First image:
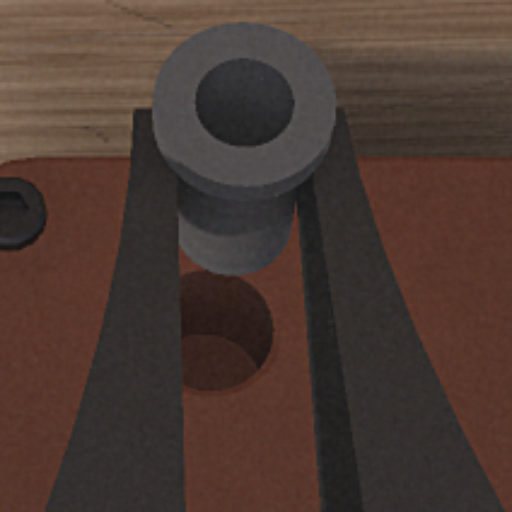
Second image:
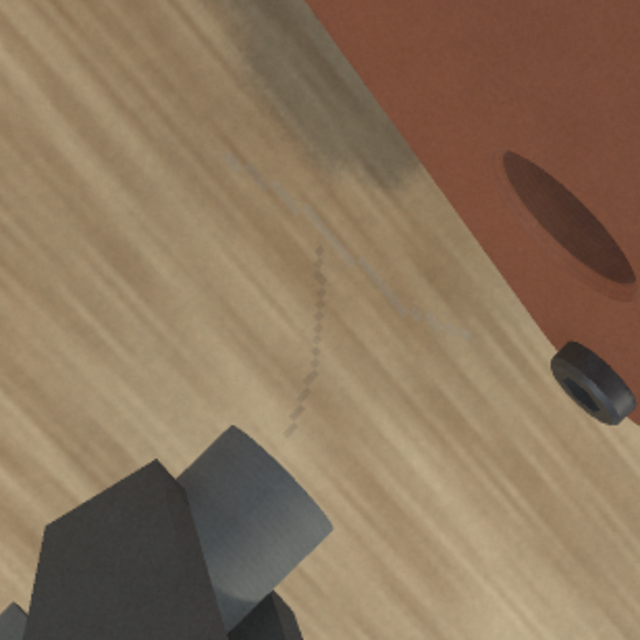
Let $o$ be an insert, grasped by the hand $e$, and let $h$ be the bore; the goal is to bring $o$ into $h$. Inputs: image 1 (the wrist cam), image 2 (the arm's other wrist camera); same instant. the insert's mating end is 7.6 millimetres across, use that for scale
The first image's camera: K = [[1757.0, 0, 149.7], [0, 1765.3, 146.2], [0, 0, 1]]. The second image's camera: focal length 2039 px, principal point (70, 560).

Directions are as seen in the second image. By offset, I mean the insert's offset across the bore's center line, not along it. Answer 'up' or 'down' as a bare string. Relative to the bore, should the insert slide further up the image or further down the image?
down
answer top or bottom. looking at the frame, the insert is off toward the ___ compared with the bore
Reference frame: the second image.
top
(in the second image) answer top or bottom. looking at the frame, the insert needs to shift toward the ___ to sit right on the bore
bottom
